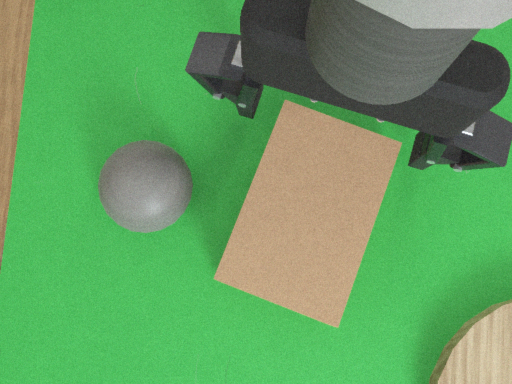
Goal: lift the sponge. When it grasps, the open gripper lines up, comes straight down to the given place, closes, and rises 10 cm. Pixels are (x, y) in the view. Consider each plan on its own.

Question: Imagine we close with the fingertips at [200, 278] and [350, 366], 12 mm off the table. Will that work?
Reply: No

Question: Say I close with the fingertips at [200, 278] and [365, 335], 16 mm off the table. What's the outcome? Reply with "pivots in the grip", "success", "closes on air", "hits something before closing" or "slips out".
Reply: success

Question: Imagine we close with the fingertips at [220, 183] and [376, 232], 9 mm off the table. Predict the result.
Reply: It's held firmly, and lifts cleanly.

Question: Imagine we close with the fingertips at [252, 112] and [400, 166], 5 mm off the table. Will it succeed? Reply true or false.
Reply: true

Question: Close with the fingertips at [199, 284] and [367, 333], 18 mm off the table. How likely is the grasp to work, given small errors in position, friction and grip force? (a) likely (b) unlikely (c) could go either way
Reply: a

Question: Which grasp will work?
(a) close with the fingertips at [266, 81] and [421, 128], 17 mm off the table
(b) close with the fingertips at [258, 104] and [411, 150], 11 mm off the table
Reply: (b)

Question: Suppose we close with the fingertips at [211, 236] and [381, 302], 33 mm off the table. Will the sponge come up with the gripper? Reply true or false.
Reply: false

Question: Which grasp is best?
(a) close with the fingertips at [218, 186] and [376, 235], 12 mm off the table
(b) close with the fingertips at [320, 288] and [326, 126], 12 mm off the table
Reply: (a)
